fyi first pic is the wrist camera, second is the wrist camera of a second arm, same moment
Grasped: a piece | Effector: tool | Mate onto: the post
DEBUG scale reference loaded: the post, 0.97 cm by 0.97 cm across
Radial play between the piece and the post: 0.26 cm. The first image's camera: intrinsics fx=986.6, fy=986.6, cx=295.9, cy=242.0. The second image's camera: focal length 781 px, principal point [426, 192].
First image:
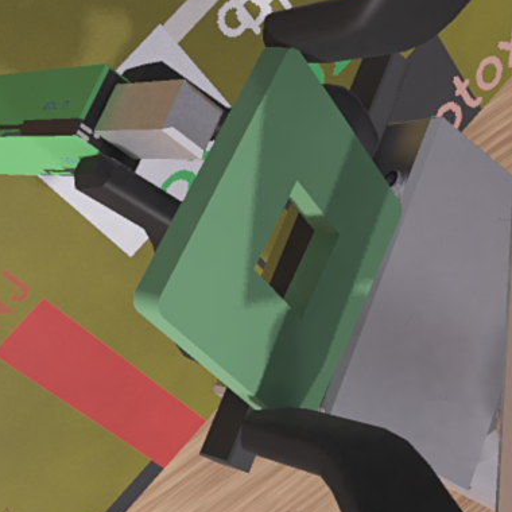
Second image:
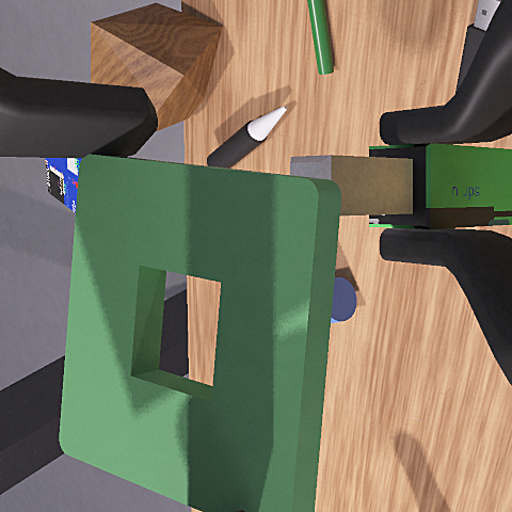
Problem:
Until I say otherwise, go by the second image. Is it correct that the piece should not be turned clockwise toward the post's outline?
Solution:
Yes

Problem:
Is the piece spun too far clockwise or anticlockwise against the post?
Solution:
clockwise

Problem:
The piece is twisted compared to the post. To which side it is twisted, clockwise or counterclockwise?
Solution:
Clockwise

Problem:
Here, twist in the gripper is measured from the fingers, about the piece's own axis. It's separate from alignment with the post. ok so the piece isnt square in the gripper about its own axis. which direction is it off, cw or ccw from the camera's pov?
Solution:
cw

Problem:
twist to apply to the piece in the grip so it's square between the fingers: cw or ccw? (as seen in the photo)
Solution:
ccw

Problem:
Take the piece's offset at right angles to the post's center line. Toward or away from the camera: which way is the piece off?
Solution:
Toward the camera

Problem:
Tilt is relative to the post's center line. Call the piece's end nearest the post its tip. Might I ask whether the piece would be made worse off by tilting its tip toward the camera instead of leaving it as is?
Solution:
No

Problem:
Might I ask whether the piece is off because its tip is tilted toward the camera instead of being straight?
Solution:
No

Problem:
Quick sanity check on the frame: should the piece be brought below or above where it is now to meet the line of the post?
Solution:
Above

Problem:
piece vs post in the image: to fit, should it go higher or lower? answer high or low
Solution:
high
